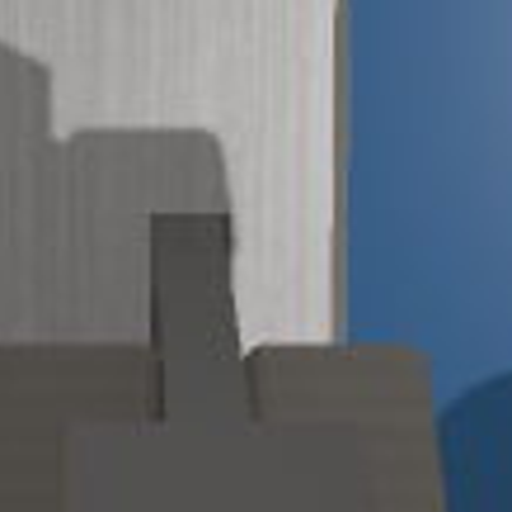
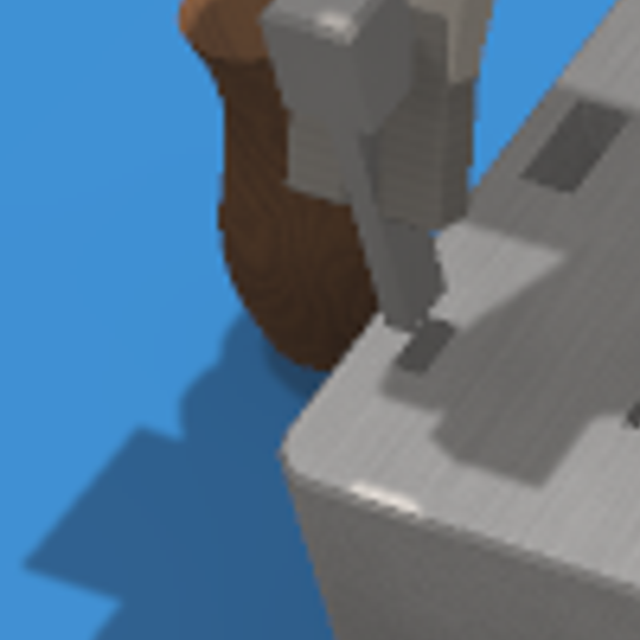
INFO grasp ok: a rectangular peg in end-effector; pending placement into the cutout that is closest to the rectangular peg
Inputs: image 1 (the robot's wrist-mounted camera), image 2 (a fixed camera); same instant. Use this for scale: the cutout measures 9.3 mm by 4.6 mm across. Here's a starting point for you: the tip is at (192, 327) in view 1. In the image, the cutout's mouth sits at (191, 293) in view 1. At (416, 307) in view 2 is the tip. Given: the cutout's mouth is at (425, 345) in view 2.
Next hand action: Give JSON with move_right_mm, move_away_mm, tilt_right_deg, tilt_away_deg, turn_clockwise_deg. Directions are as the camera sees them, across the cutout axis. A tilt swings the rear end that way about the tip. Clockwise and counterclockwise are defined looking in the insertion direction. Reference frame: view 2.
{"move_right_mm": -0.2, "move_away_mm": -0.2, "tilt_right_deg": 0, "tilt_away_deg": 0, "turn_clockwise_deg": 0}
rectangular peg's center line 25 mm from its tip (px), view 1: (205, 473)
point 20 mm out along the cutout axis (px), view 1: (196, 395)
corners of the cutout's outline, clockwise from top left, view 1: (151, 213), (231, 214), (231, 372), (151, 372)
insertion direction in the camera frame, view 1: [0.01, -0.14, 0.99]
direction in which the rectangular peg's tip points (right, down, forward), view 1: [0.00, -0.14, 0.99]
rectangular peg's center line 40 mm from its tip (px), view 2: (348, 65)
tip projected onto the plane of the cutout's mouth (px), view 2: (426, 344)
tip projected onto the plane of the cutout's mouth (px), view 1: (191, 297)
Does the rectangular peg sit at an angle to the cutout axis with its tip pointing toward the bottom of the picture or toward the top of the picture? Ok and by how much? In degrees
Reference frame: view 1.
0°
